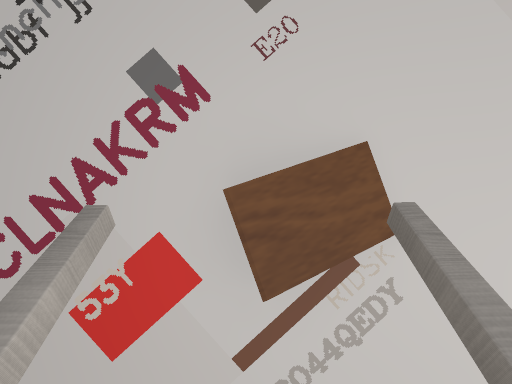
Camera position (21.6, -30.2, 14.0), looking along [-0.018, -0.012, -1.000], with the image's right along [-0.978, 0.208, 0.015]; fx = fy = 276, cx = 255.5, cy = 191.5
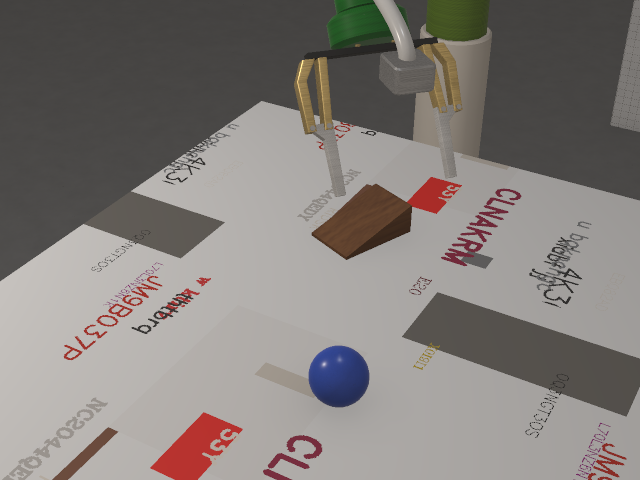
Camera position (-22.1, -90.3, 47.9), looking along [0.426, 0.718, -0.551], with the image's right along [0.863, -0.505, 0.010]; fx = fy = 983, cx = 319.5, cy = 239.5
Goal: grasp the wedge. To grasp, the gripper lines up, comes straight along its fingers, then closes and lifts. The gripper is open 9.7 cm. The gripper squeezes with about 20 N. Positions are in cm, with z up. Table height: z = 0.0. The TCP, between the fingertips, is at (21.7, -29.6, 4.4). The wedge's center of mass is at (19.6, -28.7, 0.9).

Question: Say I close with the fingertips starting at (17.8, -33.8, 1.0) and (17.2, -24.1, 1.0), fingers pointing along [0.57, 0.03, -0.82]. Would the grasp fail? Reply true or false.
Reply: false
